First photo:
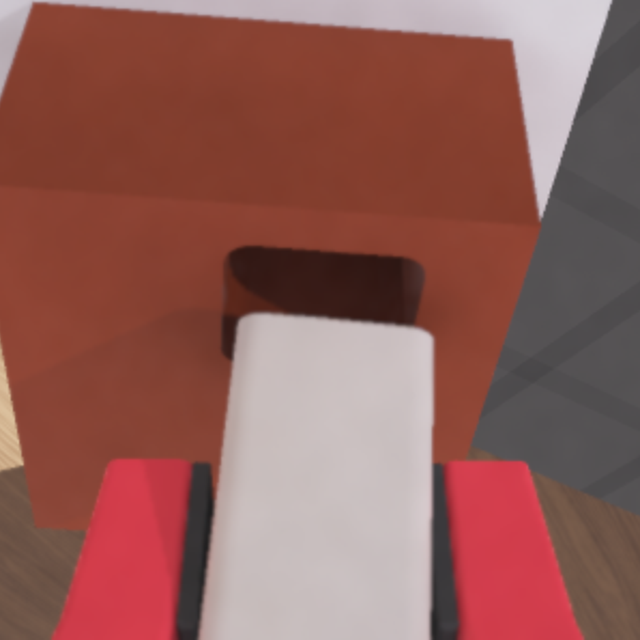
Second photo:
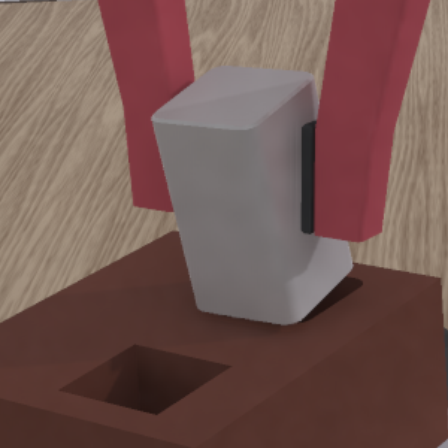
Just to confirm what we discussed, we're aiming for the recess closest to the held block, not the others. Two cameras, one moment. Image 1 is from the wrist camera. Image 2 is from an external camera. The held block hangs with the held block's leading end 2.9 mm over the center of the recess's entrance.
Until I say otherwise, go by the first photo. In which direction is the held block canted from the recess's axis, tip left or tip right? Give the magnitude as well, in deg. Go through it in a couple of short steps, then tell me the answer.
Tip at (330, 359)
30 mm back along its center line: (312, 626)
If it were straight, that would be at (325, 610)
The difference has a component of 12.4 px left
At about 9.77 px/mm, that's 12.4 / 9.77 = 1.3 mm
Its back end leans asin(1.3 / 30) = 2° that way, so its tip points right
=> 2° right

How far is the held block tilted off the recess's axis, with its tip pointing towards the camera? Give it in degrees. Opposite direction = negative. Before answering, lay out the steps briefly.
If it were straight, the held block would be seen about 55° from end-on
It's seen about 65° from end-on
Its back end leans 65 - 55 = 10° away from the camera, so its tip points towards the camera
=> +10

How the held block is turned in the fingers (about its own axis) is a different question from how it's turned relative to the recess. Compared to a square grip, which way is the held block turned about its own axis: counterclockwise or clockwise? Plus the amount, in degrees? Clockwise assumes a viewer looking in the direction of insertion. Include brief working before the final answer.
Across its tip, its midline runs from (242, 351) to (419, 367)
Square in the fingers, that would run from (242, 353) to (419, 365)
So it's rolled about 4° clockwise
=> 4° clockwise

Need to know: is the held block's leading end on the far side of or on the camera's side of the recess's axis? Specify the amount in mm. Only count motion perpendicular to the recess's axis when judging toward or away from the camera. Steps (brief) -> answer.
The first photo: tip at (330, 359), recess at (319, 314)
The second photo: tip at (275, 288), recess at (283, 292)
Let g be the gap along the axis, d the offset away from the first photo's camera, and s the offset to the right in the first photo
s ≈ 1.5 mm
In the first photo it looks 5.3 mm out along the axis: 0.8 g + 0.6 d = 5.3
In the second photo it looks 0.9 mm out along the axis: 0.93 g - 0.32 d - 0.19 s = 0.9
Solving: g = 3.0 mm, d = 4.9 mm
=> 4.9 mm to the far side

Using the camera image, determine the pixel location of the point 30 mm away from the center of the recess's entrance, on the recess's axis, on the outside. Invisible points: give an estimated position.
(311, 558)

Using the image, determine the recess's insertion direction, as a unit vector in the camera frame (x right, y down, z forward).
[0.04, -0.69, 0.73]

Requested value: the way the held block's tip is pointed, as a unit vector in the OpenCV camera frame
[0.08, -0.80, 0.59]

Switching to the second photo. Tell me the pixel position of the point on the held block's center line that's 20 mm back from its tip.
(253, 190)

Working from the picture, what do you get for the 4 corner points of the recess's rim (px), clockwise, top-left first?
(194, 304), (266, 261), (370, 280), (301, 325)

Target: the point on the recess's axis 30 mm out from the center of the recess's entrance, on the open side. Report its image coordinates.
(271, 135)

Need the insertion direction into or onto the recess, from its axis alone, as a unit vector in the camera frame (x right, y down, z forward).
[0.08, 0.97, 0.25]

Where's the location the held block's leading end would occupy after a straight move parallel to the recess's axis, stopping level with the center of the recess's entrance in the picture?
(276, 303)

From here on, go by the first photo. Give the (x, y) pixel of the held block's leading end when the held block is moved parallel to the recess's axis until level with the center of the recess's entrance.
(331, 339)

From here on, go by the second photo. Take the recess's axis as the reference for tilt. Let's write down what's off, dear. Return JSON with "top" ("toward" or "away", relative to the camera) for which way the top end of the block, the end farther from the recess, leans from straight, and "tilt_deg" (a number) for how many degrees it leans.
{"top": "toward", "tilt_deg": 7}

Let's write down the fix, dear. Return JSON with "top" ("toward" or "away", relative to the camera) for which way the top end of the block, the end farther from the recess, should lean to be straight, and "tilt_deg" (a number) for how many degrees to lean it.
{"top": "away", "tilt_deg": 7}
